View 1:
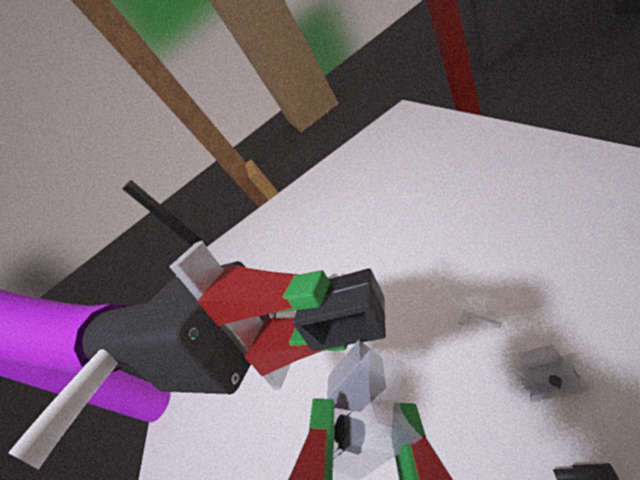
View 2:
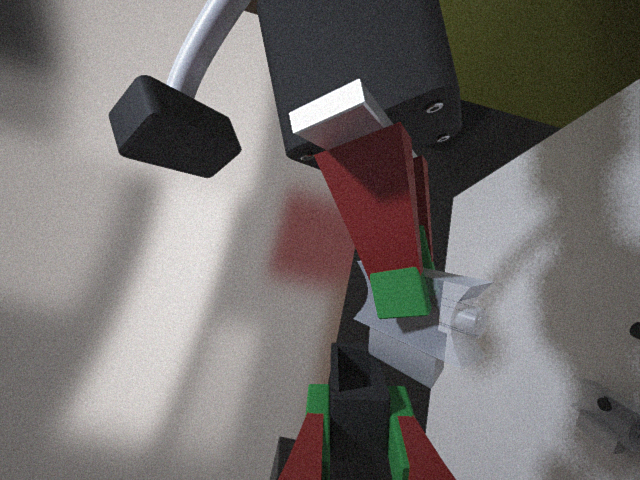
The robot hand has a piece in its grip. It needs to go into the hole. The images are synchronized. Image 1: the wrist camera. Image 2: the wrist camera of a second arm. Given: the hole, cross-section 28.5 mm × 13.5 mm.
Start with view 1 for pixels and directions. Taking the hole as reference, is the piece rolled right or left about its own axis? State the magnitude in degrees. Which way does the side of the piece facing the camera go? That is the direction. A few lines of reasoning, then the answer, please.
Across its leading end, its midline runs from [343, 357] to [369, 367]
Matched to the hole, that would run from [350, 353] to [361, 370]
So it's rolled about 39° left
So: 39 degrees left
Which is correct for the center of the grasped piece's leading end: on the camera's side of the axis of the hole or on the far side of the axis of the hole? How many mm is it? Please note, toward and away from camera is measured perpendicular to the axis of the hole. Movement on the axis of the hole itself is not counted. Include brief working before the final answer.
View 1: leading end at [356, 362], hole at [338, 330]
View 2: leading end at [408, 364], hole at [356, 366]
Let g be the gap along the axis, d the offset away from view 1's camera, and s the offset to the right in view 1
s ≈ 8.8 mm
In view 1 it looks 11.6 mm out along the axis: 0.75 g + 0.66 d - 0.03 s = 11.6
In view 2 it looks 19.0 mm across the axis (right is positive): 0.93 d + 0.37 s = 19.0
Solving: g = 0.9 mm, d = 16.9 mm
So: 16.9 mm to the far side
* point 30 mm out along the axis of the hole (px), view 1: [327, 404]
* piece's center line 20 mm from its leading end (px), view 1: [358, 410]
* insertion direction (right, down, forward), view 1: [0.17, -0.51, 0.84]
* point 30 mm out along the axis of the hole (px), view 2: [358, 289]
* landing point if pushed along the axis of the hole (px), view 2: [408, 367]
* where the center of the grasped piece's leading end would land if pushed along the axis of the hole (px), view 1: [356, 360]
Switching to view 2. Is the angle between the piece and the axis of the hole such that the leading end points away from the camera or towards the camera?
towards
